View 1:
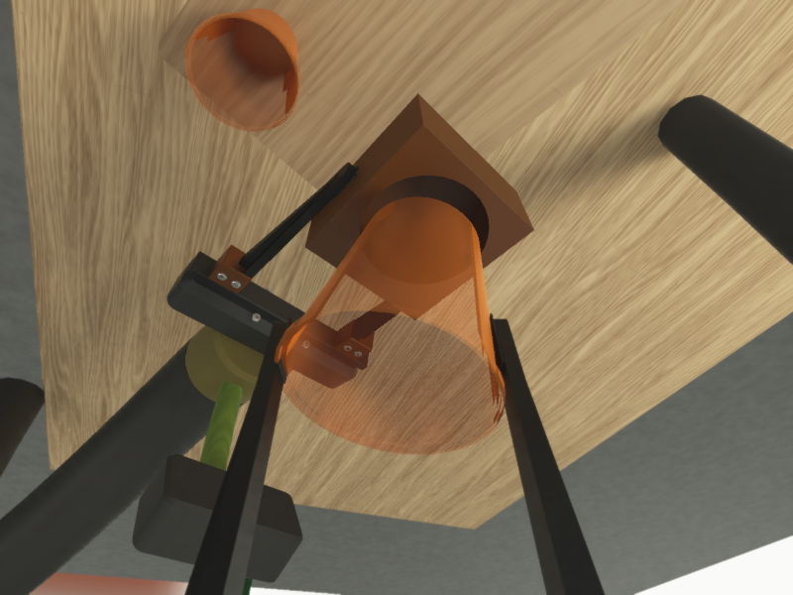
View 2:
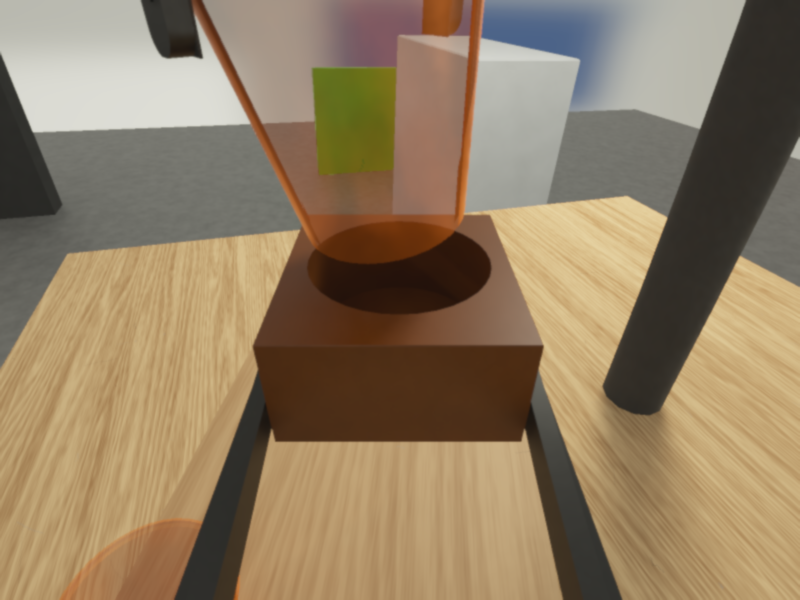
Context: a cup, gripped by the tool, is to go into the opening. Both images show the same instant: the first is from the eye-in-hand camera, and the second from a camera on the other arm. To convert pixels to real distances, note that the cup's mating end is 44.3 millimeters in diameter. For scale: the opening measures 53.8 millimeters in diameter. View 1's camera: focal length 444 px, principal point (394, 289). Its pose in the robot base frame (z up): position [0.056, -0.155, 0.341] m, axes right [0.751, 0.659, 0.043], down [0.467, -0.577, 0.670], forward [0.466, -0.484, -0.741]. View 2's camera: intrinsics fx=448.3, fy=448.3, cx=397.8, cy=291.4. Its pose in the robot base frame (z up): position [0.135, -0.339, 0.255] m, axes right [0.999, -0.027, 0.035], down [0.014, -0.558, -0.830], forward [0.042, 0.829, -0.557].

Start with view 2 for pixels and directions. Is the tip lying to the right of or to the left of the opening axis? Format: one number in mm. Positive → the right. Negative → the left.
-4.0
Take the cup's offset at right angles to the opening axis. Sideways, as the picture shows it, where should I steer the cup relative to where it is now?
Further right
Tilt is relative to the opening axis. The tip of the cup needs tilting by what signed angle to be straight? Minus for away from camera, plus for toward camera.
+8°
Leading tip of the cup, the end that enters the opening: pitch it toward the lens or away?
Toward the lens
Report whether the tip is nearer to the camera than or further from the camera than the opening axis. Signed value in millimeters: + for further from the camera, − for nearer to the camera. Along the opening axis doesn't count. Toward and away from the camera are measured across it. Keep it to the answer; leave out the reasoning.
1.3
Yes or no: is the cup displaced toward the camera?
No
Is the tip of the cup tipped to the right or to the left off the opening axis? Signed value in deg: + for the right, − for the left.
8
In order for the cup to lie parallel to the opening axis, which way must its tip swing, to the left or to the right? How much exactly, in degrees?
left, 8°
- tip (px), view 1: (421, 247)
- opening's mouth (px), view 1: (424, 234)
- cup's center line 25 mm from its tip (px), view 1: (411, 289)
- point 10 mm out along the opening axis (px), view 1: (425, 248)
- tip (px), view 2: (384, 213)
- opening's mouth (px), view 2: (399, 260)
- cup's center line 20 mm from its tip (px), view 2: (371, 145)
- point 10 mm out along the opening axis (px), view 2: (399, 229)
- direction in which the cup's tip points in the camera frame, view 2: [0.14, 0.73, 0.67]
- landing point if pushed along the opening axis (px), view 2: (385, 257)
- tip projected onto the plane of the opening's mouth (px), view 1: (419, 227)
